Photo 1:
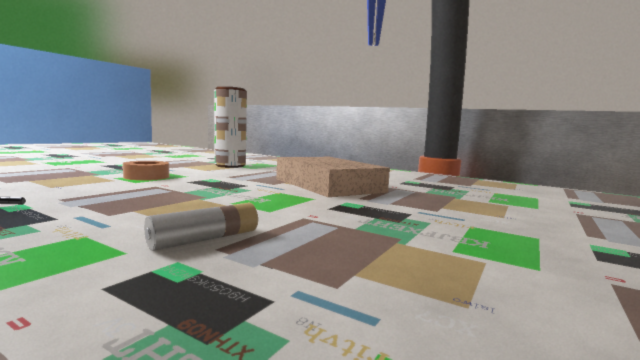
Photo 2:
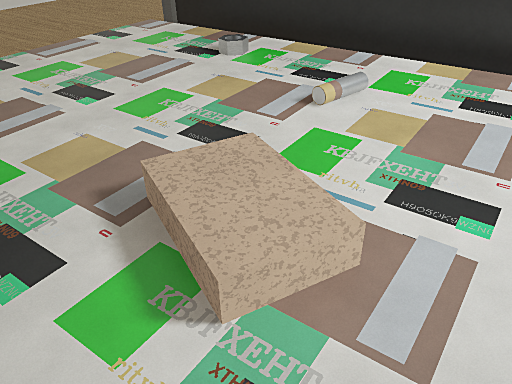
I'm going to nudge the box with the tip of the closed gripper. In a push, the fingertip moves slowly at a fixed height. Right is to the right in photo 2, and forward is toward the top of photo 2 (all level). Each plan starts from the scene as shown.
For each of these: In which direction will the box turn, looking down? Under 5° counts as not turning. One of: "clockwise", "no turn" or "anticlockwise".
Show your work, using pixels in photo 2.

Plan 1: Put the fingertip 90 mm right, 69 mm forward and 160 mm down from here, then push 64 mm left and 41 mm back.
Center of mass: (240, 208)
Path: (302, 137) to (224, 162)
Looking along the push, its line passes 62 mm right of the center of mass.
Pushing on the right turns it counterclockwise.
Answer: anticlockwise

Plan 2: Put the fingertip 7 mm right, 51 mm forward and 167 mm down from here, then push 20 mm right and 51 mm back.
Center of mass: (240, 208)
Path: (204, 155) to (224, 188)
Looking along the push, its line passes 1 mm left of the center of mass.
That leaves almost no lever to turn it.
Answer: no turn

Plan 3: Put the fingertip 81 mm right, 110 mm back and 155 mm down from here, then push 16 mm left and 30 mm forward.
Center of mass: (240, 208)
Path: (316, 286) to (281, 247)
Looking along the push, its line passes 1 mm right of the center of mass.
That leaves almost no lever to turn it.
Answer: no turn
